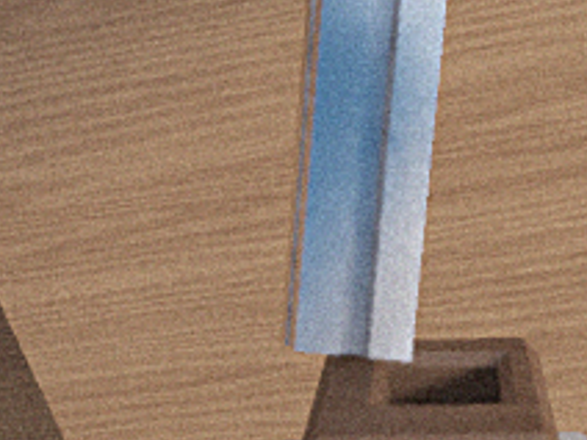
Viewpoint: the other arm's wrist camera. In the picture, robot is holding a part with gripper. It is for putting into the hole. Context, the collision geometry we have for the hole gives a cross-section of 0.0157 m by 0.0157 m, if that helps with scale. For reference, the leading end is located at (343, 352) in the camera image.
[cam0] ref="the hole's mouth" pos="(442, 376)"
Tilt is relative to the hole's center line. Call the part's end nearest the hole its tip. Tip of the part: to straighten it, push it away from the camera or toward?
Away
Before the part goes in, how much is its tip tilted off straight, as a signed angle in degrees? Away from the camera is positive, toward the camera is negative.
-18°
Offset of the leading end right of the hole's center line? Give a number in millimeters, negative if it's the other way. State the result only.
-13.2
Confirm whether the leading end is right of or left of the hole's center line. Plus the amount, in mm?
13.2 mm left
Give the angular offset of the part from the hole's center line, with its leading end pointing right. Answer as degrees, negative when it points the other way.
-8
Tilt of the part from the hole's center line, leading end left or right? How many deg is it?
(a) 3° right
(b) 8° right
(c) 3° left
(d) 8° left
d
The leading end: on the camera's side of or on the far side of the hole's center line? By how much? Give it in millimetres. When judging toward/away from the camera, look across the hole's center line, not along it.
1.2 mm to the far side
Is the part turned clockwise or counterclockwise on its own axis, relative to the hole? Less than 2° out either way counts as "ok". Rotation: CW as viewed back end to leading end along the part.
counterclockwise
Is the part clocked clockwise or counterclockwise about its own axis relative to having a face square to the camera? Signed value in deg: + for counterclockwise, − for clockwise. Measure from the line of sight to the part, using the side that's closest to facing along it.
+11
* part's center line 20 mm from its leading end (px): (356, 199)
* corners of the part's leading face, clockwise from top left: (280, 343), (385, 352), (410, 361), (294, 351)
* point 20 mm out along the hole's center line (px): (440, 228)
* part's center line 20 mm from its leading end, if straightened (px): (333, 200)
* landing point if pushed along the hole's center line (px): (344, 376)
